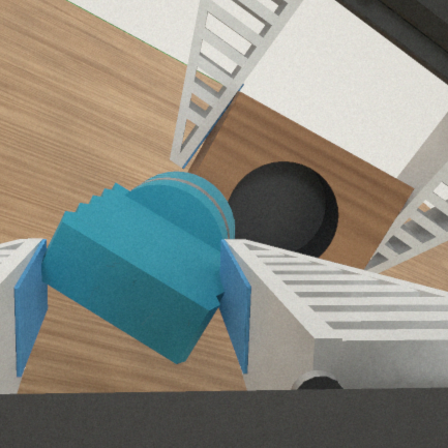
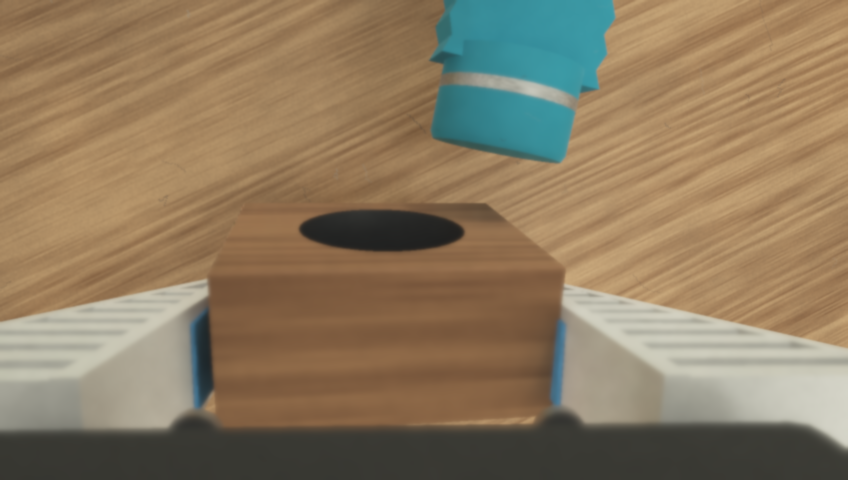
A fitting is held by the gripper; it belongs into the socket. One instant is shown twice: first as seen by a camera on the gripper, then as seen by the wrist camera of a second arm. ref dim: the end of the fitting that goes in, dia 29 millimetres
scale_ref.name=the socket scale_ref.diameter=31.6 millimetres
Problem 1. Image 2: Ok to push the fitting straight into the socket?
Not yet. Tilt the fitting's tail end 9° left and 10° to the near side, pivoting on its tip. Move the fitting 22.1 mm left and 17.8 mm to the near side. Then slide it straight in.
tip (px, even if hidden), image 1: (179, 226)
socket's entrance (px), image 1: (281, 217)
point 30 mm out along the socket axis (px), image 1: (302, 246)
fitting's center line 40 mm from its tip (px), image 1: (133, 277)
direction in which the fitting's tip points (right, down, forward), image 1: [0.22, -0.21, 0.95]
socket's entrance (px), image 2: (382, 227)
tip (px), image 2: (495, 150)
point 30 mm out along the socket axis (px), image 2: (385, 64)
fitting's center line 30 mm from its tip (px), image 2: (526, 7)
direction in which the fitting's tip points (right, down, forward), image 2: [-0.20, 0.97, 0.11]
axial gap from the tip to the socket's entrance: 13.5 mm
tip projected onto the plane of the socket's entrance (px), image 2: (491, 212)
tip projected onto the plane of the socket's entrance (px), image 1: (179, 214)

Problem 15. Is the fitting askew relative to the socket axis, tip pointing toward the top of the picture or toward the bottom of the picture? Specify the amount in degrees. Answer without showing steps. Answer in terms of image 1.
up, 2°
